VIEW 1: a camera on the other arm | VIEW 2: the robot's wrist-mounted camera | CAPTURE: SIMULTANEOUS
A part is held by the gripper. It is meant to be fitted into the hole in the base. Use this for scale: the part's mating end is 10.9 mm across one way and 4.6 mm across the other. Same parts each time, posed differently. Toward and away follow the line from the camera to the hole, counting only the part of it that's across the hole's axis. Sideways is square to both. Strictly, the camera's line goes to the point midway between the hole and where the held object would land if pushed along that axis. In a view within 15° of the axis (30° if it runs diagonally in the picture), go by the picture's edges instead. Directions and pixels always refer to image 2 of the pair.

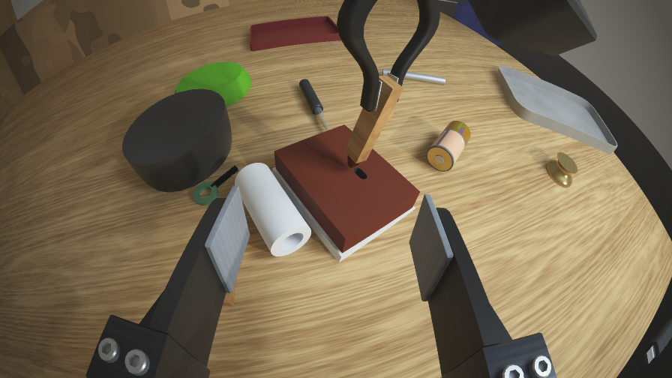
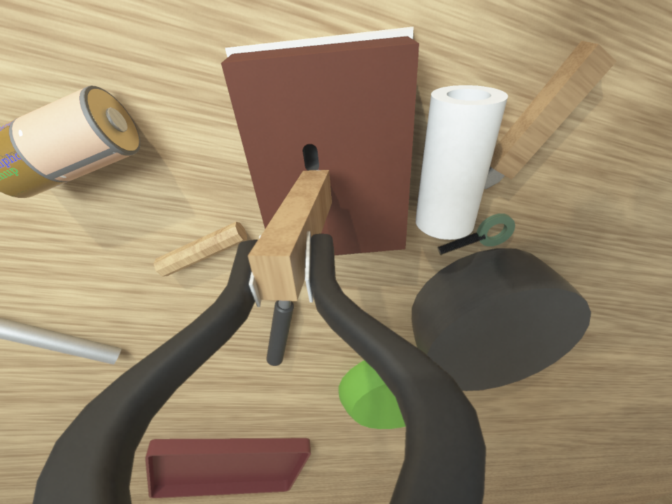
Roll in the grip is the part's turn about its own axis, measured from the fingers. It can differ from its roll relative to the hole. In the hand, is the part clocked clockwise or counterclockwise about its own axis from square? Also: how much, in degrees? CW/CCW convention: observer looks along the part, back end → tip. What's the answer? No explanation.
Clockwise, 1°
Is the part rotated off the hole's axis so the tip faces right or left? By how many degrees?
Right, 10°
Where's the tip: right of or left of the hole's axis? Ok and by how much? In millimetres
Right, 5 mm
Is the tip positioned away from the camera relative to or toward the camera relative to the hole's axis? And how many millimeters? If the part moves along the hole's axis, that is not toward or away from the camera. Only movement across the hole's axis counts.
Away, 7 mm
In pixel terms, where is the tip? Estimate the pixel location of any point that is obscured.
(322, 177)
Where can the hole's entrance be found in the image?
(311, 158)
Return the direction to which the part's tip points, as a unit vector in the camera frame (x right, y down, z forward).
[0.14, -0.54, 0.83]

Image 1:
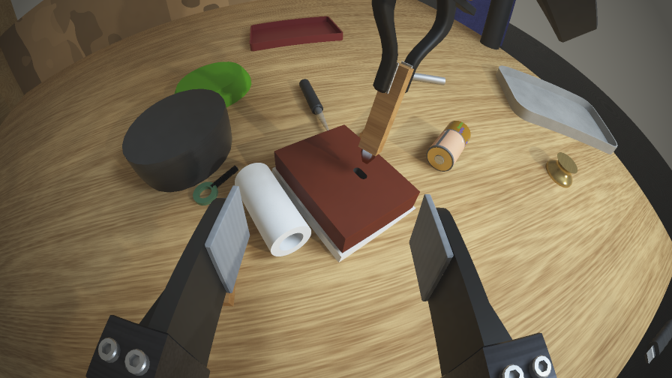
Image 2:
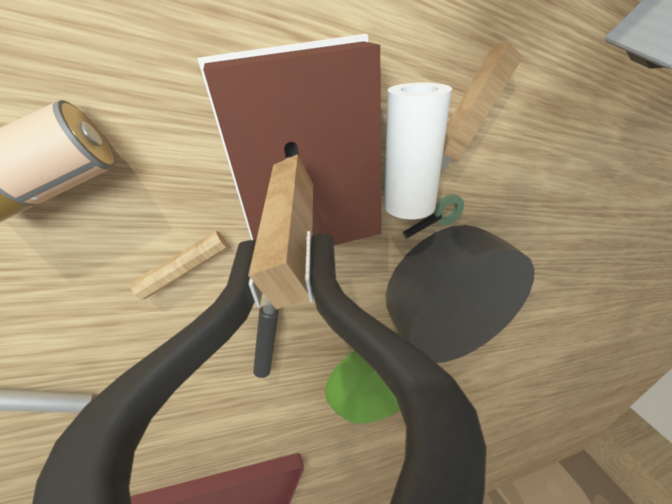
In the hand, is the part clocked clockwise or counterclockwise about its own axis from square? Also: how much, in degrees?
Counterclockwise, 18°
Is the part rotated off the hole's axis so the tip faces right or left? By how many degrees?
Right, 14°
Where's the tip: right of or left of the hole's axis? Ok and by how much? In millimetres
0 mm
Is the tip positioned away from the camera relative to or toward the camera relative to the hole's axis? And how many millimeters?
Toward, 2 mm
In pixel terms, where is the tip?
(295, 162)
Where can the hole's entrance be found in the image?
(292, 155)
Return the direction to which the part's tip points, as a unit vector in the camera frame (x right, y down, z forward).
[-0.04, -0.64, 0.77]

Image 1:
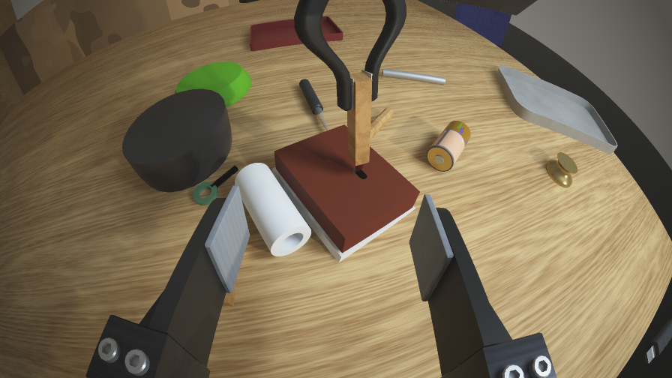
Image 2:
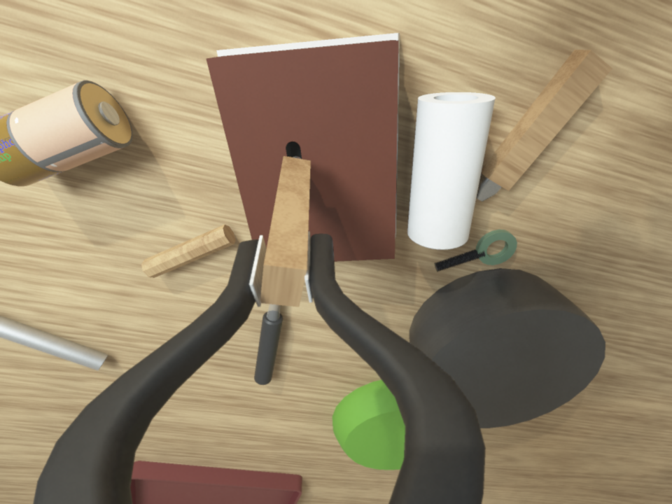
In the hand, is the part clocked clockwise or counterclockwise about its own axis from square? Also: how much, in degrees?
Clockwise, 16°
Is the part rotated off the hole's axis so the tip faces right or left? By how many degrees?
Left, 7°
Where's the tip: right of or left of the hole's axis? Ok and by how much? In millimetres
Right, 2 mm
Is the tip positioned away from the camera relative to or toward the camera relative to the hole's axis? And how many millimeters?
Away, 1 mm
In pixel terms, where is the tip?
(296, 162)
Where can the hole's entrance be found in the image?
(294, 156)
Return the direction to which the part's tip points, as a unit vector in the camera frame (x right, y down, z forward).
[-0.04, -0.64, 0.77]

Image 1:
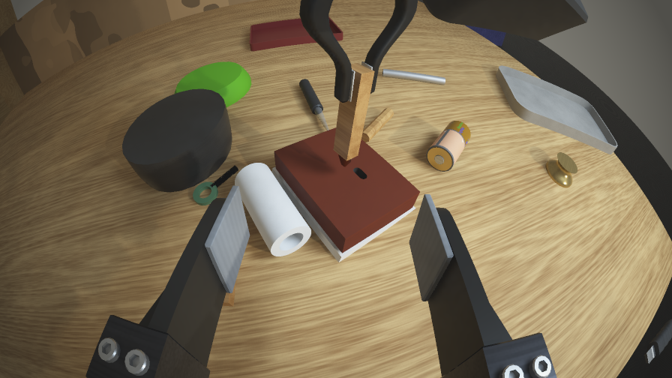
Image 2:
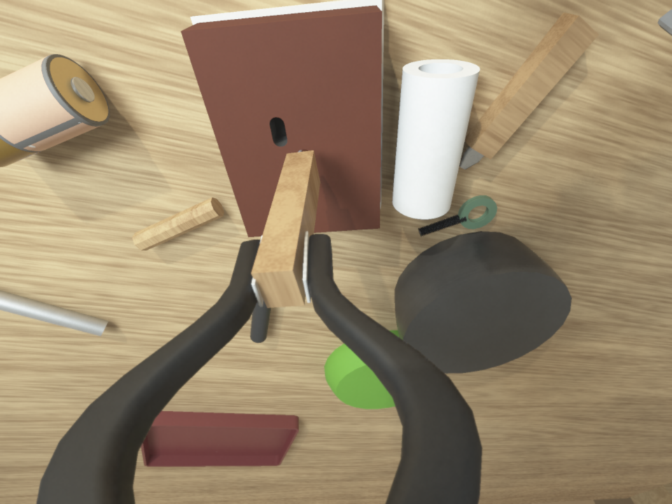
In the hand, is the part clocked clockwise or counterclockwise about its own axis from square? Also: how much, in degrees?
Counterclockwise, 4°
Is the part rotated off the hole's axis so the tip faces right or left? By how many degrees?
Right, 2°
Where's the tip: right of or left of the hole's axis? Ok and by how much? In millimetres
Right, 13 mm
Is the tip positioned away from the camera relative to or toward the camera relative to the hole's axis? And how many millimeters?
Away, 2 mm
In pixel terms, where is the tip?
(306, 154)
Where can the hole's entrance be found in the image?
(278, 132)
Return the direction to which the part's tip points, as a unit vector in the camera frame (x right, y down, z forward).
[0.03, -0.69, 0.72]

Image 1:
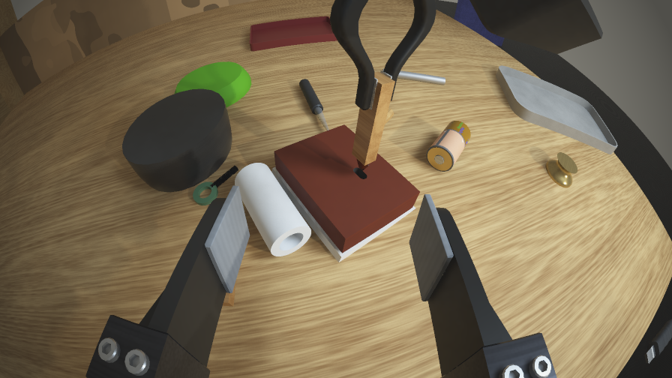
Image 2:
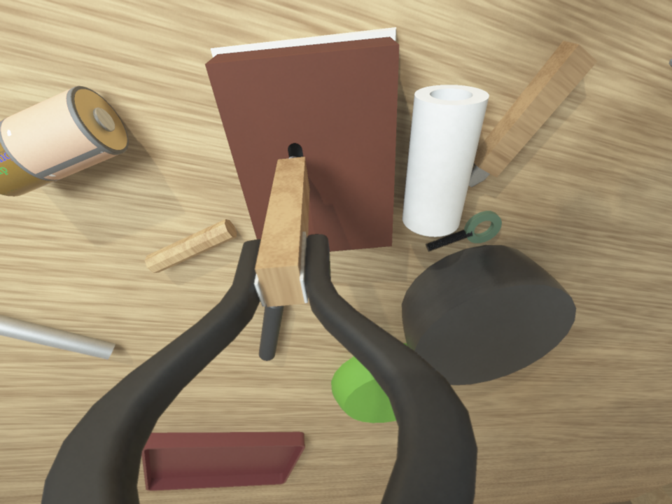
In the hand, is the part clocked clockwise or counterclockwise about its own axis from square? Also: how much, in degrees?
0°
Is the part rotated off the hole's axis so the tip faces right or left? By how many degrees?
0°
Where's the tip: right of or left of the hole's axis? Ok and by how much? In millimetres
0 mm
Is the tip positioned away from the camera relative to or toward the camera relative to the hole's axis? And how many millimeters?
0 mm
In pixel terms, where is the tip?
(295, 162)
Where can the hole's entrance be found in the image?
(296, 157)
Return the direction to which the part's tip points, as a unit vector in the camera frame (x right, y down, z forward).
[-0.04, -0.64, 0.77]

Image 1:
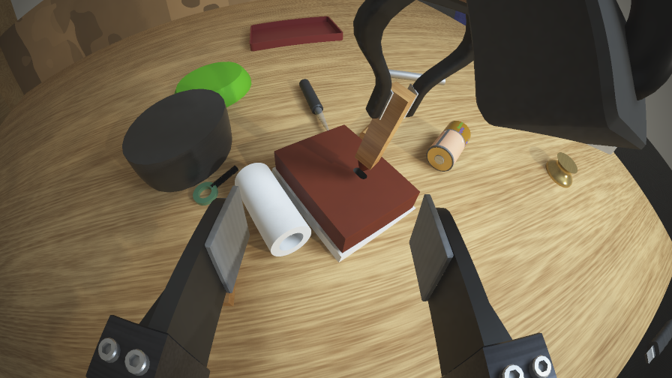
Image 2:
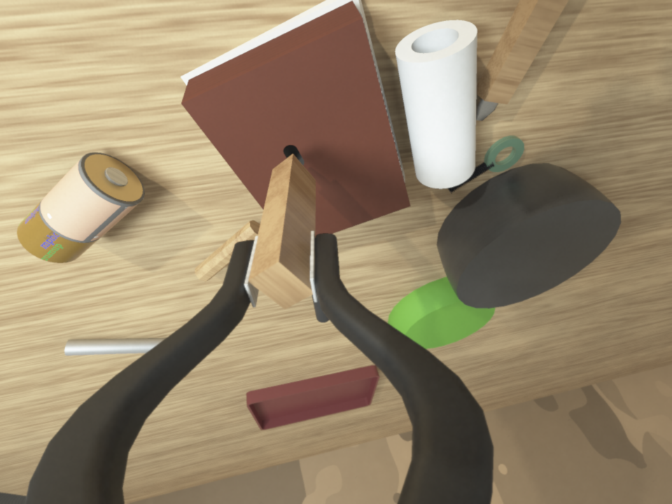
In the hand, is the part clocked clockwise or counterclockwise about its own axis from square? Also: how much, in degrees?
Counterclockwise, 32°
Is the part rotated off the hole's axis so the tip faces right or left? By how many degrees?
Right, 5°
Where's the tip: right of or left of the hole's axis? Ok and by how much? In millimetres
Right, 1 mm
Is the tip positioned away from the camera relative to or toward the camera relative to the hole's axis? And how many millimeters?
Toward, 2 mm
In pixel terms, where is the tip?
(295, 162)
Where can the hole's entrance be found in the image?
(293, 156)
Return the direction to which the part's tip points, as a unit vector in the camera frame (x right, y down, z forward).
[-0.04, -0.64, 0.77]
